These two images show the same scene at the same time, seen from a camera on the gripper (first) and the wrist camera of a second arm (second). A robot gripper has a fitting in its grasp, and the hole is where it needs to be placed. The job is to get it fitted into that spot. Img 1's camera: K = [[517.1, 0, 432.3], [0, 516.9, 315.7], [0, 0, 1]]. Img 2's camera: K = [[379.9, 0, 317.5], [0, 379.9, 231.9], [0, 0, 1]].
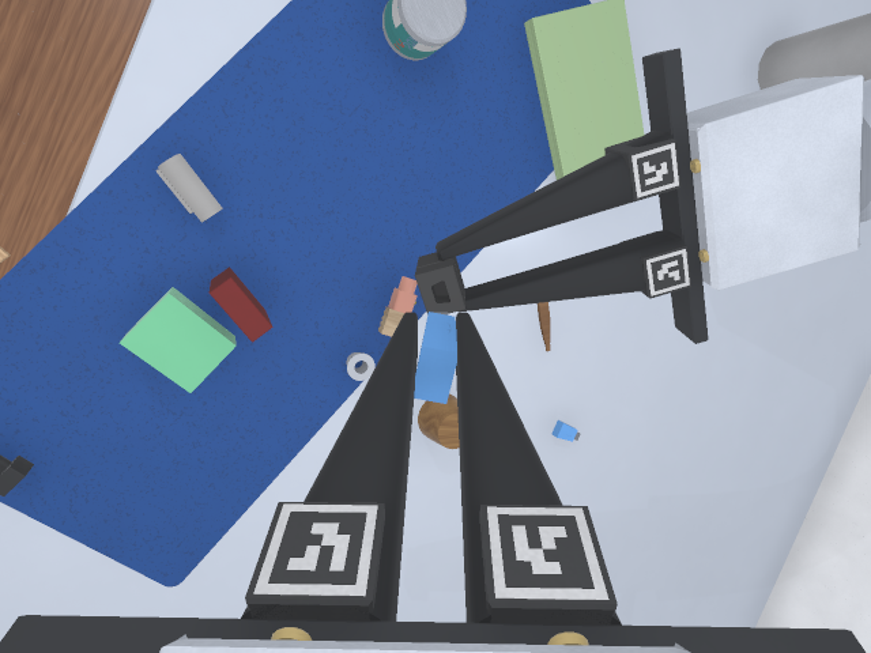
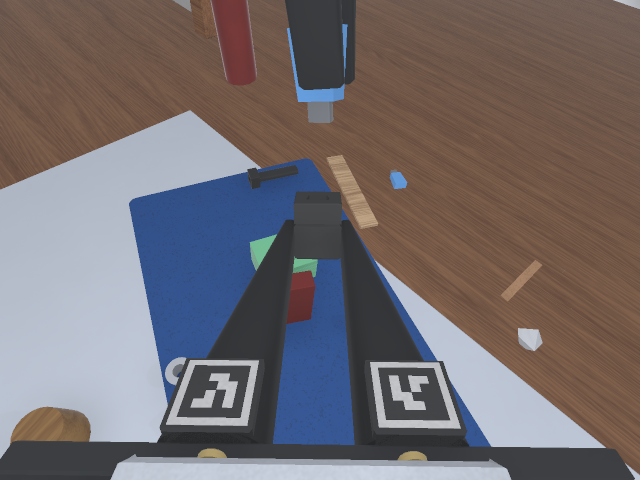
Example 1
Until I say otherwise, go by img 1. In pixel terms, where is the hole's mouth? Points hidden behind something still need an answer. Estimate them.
(440, 293)
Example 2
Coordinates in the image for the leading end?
(438, 322)
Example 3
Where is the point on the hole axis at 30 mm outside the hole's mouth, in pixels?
(437, 327)
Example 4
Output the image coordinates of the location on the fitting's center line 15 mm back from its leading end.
(436, 346)
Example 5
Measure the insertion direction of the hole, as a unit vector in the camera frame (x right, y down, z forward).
[0.04, -0.41, 0.91]
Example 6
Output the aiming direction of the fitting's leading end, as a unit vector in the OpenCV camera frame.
[0.04, -0.47, 0.88]
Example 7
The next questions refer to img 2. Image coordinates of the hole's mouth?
(318, 197)
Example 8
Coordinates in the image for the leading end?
(322, 121)
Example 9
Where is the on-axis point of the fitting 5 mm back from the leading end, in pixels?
(321, 107)
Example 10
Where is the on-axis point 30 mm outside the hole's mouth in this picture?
(318, 117)
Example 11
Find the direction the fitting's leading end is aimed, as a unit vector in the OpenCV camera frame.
[0.06, 0.92, 0.40]
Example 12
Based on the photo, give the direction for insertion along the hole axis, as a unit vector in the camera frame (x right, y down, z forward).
[-0.01, 0.91, 0.42]
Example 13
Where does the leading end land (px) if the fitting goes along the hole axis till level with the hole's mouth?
(321, 197)
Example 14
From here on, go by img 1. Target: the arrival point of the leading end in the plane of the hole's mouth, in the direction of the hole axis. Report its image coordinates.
(440, 289)
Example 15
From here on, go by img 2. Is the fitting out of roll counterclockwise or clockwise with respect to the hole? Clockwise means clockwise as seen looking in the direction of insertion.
clockwise
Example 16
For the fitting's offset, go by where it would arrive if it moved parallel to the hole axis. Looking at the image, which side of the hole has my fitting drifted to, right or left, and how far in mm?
Right, 1.2 mm
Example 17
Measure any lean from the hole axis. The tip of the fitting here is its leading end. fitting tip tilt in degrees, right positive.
4
